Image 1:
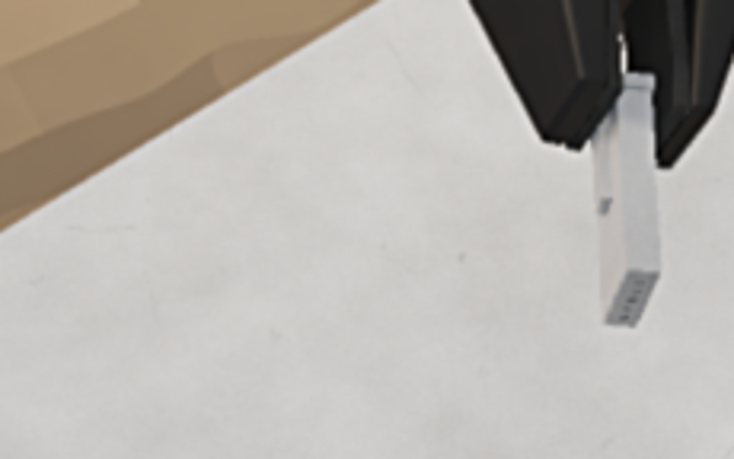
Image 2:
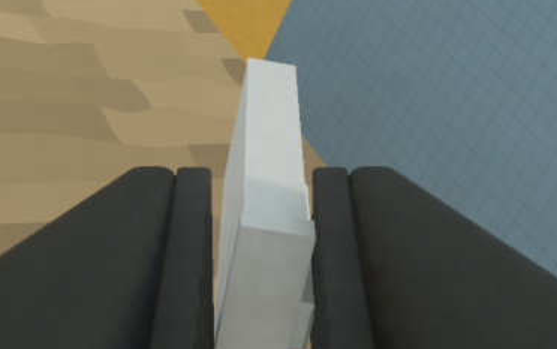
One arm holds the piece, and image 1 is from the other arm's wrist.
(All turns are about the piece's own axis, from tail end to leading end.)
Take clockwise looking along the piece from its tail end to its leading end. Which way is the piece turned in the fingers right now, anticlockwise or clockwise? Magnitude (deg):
Clockwise, 11 deg
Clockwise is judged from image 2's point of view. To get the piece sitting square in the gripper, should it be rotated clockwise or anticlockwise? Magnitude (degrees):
Anticlockwise, 11 deg
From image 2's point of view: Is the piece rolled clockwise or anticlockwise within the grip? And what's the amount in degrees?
Clockwise, 11 deg
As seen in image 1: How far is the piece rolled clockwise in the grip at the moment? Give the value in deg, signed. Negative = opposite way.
-11
